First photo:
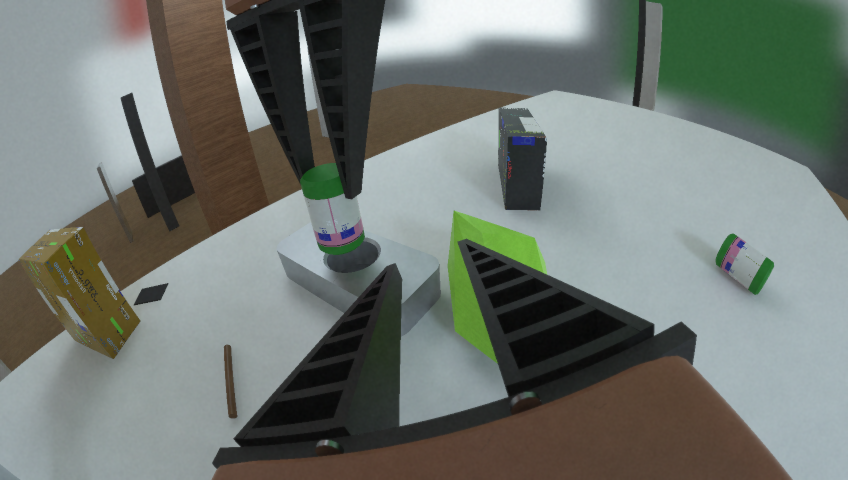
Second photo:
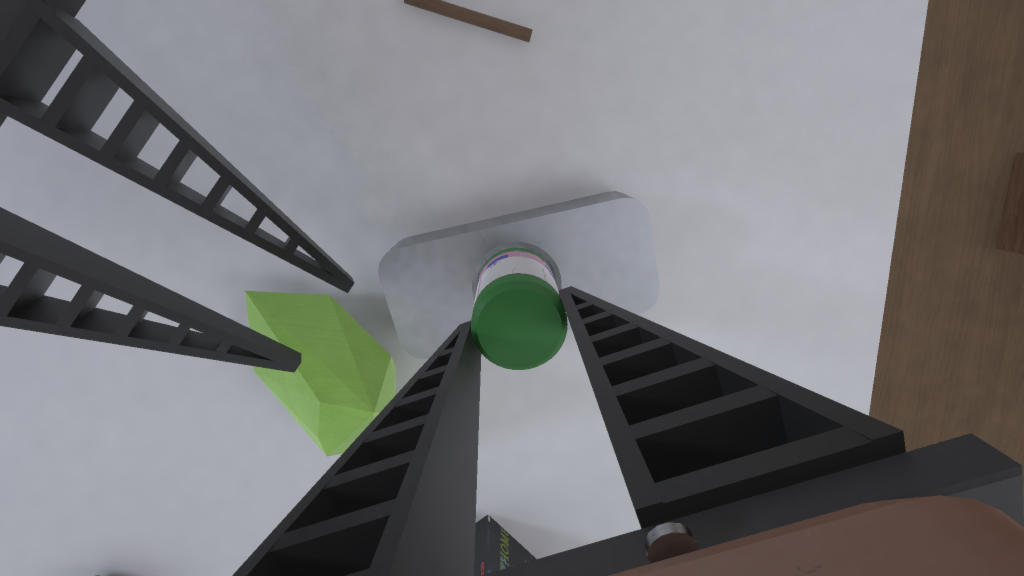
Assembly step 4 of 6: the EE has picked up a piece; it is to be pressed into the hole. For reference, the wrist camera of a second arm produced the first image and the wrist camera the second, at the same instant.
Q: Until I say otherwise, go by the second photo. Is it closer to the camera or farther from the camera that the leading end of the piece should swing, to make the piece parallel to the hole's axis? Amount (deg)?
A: 0.0°
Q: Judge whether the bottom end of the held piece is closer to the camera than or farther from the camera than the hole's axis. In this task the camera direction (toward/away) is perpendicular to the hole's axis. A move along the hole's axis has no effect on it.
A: Closer
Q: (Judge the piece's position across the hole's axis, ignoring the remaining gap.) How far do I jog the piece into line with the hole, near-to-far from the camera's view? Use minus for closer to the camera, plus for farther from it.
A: +5.1 mm
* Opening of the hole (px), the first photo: (351, 253)
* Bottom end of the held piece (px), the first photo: (341, 242)
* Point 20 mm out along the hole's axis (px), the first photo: (345, 227)
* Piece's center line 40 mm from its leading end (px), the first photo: (327, 183)
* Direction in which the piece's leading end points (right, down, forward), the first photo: [0.07, 0.82, 0.57]
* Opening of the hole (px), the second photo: (516, 285)
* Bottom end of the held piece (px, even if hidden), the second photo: (515, 282)
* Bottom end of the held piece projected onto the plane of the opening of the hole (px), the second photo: (515, 274)
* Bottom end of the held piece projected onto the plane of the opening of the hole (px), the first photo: (345, 257)
